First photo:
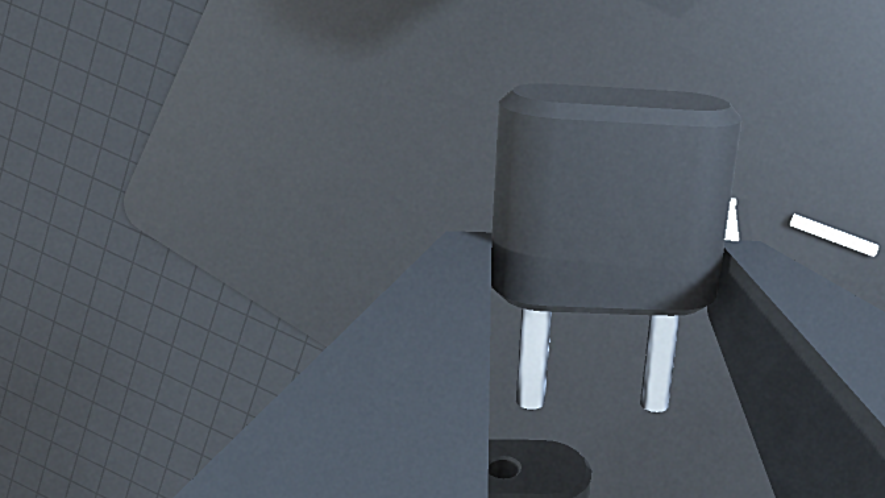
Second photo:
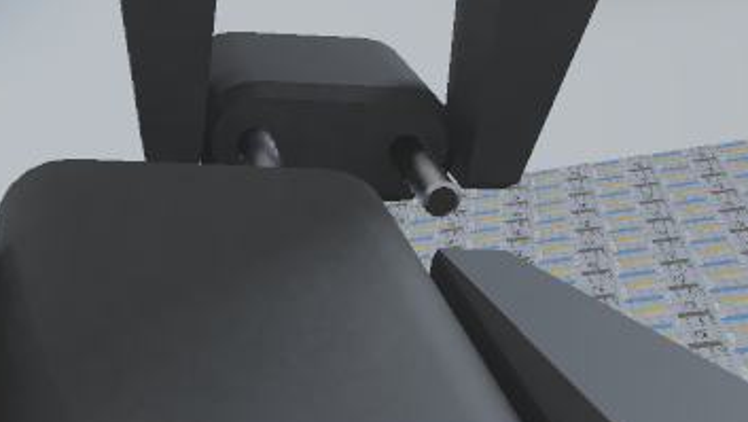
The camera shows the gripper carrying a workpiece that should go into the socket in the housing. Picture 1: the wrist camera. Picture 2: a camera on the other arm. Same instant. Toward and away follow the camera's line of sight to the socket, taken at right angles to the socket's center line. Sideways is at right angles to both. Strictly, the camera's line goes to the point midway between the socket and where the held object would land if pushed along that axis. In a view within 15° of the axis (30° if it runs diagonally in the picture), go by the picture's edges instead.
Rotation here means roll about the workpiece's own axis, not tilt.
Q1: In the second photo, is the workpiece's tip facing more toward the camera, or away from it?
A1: Toward
